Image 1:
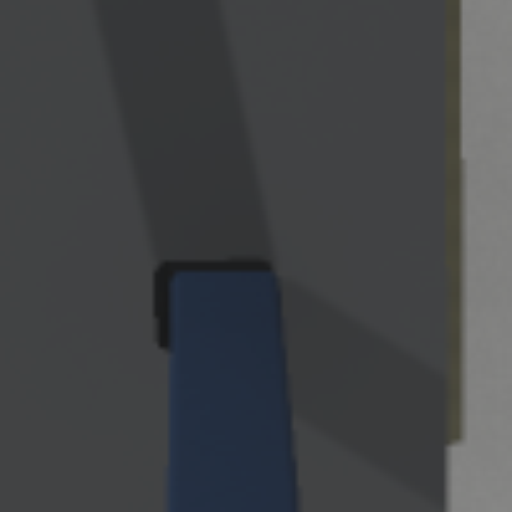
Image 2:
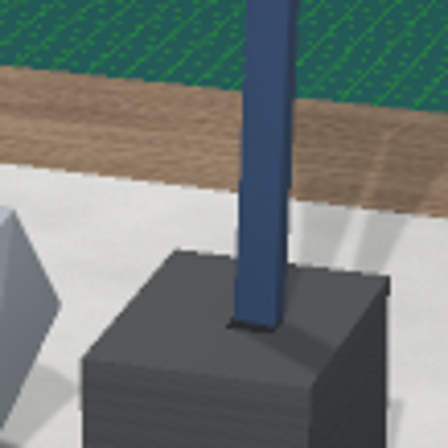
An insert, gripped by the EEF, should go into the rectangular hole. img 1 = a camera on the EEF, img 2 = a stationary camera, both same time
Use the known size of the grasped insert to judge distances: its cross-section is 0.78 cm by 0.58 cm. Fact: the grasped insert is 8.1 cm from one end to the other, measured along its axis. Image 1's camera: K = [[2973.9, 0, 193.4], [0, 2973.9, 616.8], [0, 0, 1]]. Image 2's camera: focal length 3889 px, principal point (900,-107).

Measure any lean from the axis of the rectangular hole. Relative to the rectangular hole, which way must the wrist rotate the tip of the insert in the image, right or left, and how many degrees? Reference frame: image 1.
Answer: Right, 2 degrees

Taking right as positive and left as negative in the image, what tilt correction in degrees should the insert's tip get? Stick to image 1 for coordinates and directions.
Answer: 2°

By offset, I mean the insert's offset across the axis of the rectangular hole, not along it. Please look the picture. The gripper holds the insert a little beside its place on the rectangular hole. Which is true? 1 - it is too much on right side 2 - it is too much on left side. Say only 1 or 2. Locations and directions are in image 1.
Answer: 1

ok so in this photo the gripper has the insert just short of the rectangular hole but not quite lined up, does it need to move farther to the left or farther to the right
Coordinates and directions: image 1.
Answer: farther to the left

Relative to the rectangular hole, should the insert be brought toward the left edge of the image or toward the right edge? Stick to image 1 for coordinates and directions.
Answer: It should be brought toward the left edge.
